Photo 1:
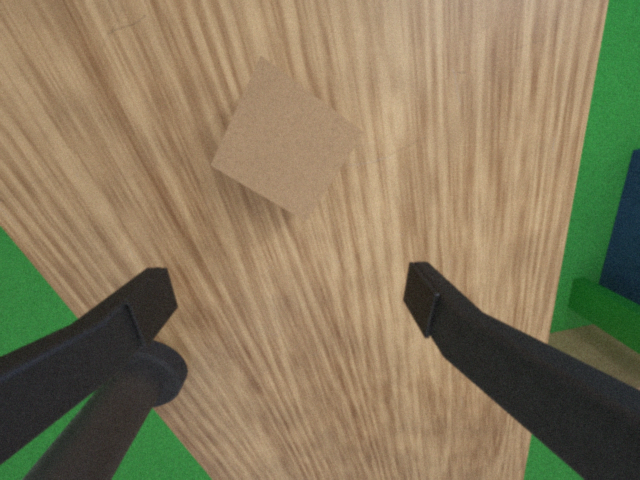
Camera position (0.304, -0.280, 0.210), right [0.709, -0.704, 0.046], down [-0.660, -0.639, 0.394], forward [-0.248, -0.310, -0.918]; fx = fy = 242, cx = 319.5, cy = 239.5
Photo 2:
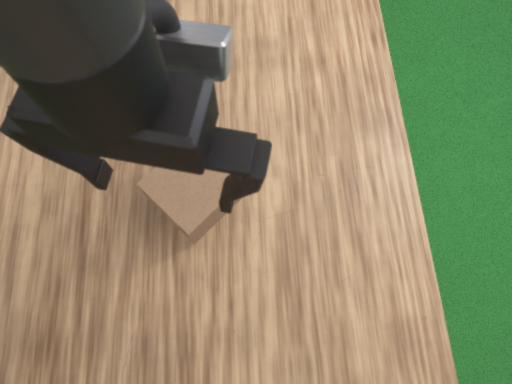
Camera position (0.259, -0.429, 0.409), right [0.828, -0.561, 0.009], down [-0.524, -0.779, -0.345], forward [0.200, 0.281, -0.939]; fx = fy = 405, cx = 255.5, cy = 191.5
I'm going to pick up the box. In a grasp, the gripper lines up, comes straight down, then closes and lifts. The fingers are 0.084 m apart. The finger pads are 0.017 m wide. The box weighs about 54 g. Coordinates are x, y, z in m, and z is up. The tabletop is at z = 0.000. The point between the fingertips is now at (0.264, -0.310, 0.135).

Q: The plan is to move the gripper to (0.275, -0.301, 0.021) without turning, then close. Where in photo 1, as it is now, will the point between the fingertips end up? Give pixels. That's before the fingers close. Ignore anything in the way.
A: (301, 185)

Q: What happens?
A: A finger hits the box on the way in.
